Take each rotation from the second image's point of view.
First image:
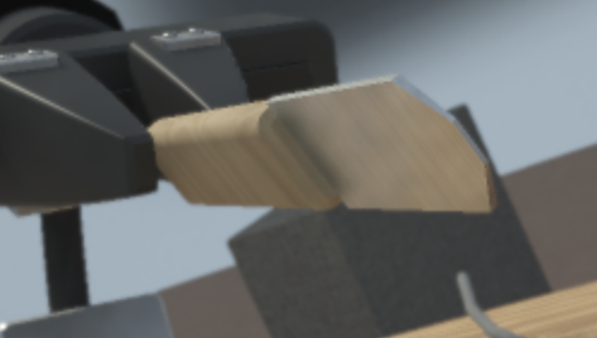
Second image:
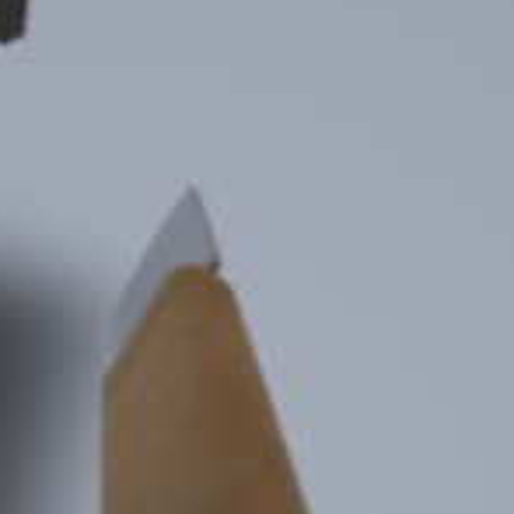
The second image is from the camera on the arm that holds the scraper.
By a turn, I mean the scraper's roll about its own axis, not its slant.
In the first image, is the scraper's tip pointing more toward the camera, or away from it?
toward

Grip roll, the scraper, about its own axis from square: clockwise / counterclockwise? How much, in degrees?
clockwise, 31°
